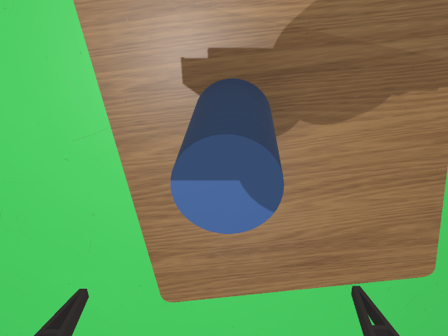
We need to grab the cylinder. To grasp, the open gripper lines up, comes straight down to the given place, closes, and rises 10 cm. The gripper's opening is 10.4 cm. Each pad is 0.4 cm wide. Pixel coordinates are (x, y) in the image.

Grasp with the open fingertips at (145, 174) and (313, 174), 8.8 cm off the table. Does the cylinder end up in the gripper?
Yes.
